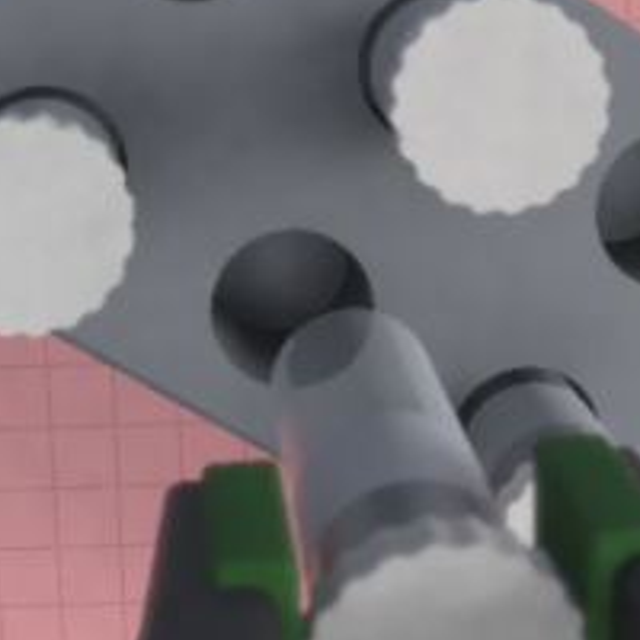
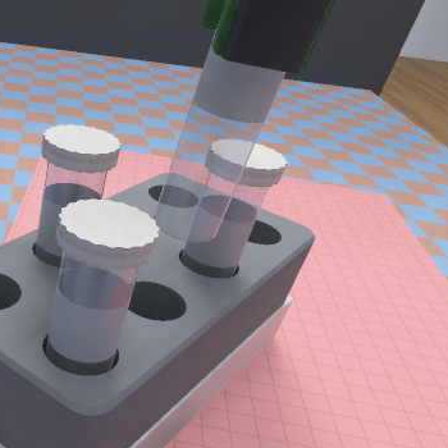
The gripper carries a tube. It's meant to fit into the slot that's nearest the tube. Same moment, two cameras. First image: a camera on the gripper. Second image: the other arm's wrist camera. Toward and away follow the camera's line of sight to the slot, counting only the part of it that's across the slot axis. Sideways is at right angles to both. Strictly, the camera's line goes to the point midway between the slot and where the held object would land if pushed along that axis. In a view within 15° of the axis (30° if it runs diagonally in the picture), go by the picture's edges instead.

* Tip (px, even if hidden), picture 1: (350, 382)
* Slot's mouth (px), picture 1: (292, 309)
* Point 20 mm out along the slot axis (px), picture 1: (307, 355)
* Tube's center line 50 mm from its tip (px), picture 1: (418, 592)
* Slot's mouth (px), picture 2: (152, 300)
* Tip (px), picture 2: (183, 227)
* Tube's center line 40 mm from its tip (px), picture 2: (243, 69)
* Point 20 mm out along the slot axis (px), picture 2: (171, 238)
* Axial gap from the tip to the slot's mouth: 21.6 mm
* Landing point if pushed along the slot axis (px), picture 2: (162, 293)
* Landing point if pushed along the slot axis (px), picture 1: (330, 331)
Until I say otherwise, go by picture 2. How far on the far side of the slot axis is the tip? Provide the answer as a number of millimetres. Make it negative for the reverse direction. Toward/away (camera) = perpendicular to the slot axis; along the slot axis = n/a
+4.9
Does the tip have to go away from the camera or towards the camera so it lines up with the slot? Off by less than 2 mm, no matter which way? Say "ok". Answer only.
Towards
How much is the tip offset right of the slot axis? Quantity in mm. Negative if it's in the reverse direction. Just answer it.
+2.1
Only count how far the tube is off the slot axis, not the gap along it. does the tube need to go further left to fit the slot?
yes
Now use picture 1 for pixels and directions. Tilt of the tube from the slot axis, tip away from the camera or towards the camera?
Towards
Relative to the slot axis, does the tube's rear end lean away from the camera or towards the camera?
Away
